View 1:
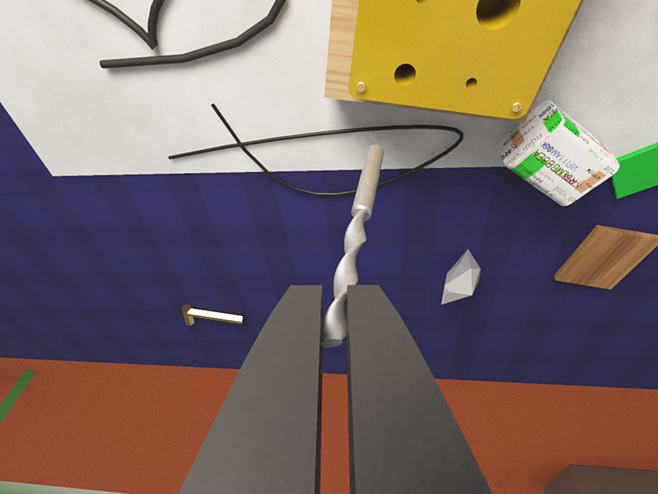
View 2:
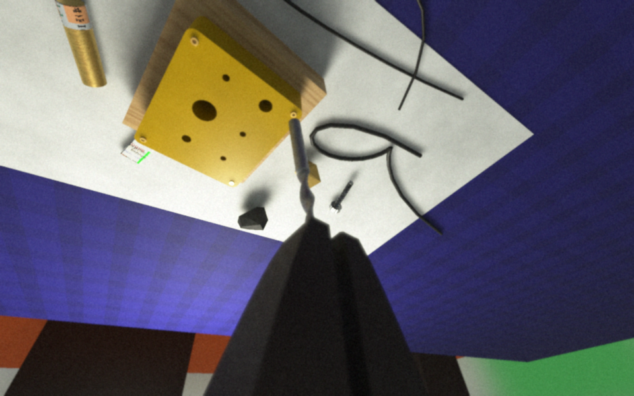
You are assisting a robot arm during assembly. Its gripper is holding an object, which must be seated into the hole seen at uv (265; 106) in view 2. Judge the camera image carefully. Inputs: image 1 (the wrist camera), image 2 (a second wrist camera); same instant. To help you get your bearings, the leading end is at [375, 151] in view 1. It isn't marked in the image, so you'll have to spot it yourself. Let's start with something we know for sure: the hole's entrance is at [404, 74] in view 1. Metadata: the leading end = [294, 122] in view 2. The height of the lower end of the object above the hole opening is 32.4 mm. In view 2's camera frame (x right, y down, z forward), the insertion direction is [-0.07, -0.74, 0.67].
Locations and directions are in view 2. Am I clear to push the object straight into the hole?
Not yet. Swing the object's back end 5° to the left and 3° nearer to the camera, pivoting on its leading end. Shift the object 17.0 mm to the left and 10.1 mm further from the camera. Then slide it straight in.
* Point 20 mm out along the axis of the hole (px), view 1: [406, 95]
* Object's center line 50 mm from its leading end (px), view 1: [355, 239]
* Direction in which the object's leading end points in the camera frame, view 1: [0.21, -0.70, 0.69]
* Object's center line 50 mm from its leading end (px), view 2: [306, 192]
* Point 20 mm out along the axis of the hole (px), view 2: [263, 123]
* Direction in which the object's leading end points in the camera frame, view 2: [-0.16, -0.77, 0.62]
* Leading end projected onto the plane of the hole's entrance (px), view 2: [293, 93]
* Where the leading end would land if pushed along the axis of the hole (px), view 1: [376, 112]
